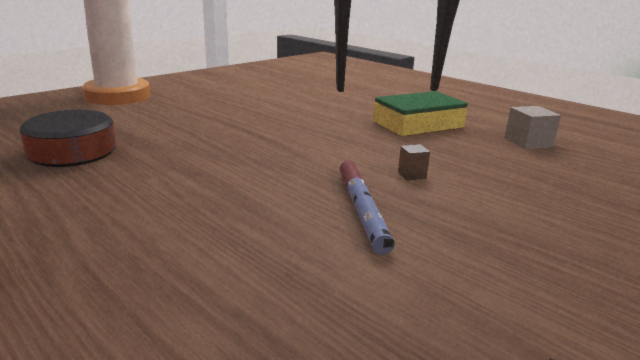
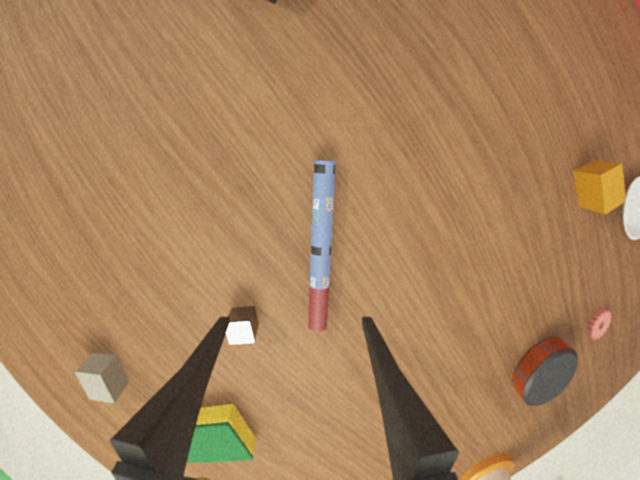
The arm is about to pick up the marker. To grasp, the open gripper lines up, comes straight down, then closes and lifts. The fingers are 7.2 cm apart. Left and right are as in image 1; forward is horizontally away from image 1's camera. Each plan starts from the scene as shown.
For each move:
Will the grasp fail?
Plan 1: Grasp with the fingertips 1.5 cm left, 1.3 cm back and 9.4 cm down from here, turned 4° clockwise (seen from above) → No.
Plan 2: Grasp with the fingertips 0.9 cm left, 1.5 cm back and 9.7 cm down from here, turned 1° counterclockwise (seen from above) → No.
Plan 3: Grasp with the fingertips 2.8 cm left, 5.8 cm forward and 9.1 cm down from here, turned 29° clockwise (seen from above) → Yes.
